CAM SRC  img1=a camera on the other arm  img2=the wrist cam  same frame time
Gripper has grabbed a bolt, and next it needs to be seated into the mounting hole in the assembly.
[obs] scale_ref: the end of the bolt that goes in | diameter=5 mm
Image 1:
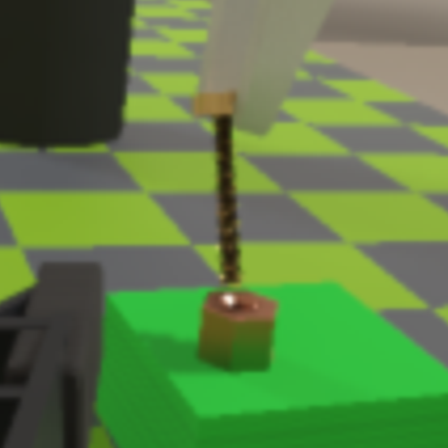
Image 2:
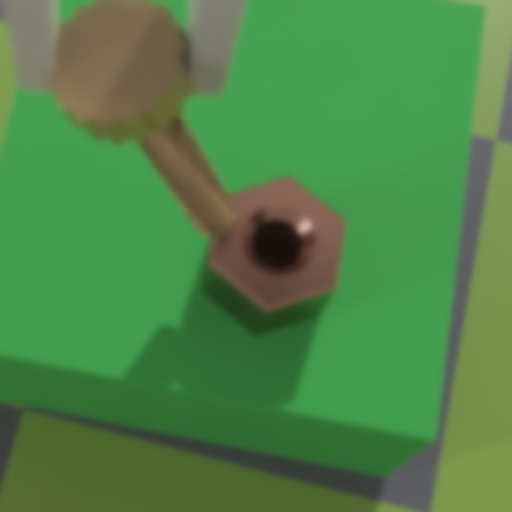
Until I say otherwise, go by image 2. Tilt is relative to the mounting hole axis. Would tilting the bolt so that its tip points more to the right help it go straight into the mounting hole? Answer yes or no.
no
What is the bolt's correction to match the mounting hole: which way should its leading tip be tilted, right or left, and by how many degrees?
Left, 17 degrees
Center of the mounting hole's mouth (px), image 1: (240, 302)
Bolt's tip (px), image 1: (231, 284)
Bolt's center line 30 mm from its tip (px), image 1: (223, 131)
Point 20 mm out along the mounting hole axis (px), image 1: (251, 201)
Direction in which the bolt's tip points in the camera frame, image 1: [0.05, 0.99, -0.10]
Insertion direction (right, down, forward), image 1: [-0.09, 0.98, 0.17]
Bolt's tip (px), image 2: (214, 216)
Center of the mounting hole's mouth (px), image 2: (278, 240)
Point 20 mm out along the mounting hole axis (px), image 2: (305, 170)
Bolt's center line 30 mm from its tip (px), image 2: (138, 96)
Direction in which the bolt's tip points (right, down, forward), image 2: [0.28, 0.34, 0.90]
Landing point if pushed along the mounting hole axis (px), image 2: (214, 218)
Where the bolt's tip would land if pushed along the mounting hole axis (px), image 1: (231, 288)
